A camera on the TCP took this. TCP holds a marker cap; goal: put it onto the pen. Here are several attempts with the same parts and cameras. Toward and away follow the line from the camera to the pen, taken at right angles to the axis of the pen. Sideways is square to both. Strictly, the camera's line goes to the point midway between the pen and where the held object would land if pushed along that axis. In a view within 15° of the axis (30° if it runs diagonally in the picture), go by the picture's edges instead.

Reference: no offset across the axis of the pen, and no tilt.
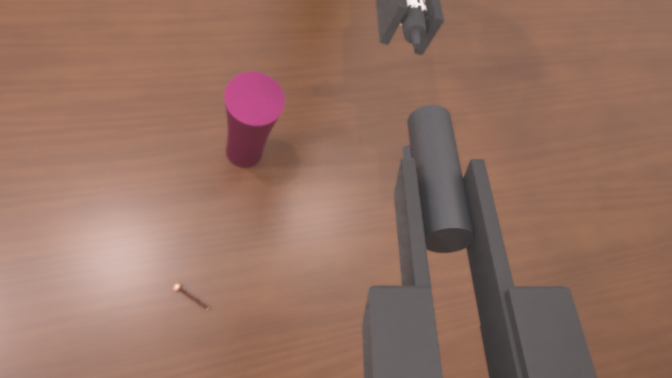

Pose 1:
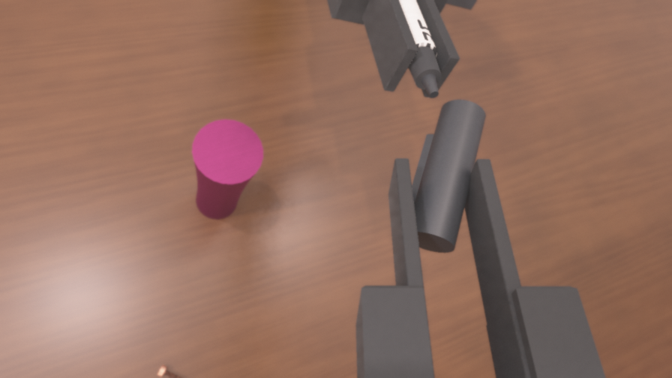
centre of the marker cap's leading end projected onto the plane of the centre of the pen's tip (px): (460, 105)
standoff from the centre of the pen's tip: 3.4 mm

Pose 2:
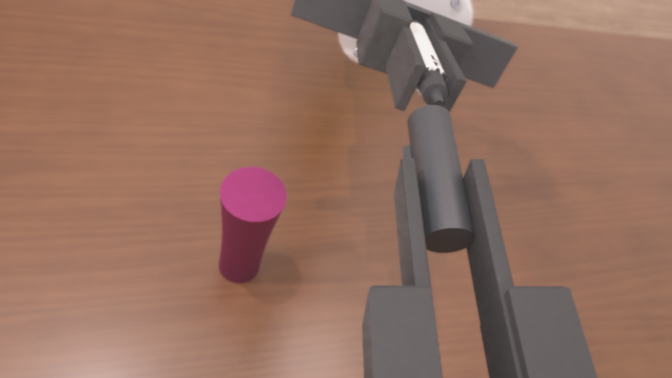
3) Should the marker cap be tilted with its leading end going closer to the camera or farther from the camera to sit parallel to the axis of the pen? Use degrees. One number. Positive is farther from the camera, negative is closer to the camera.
17.0
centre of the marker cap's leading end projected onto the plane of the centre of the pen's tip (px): (427, 114)
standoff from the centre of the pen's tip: 3.8 mm
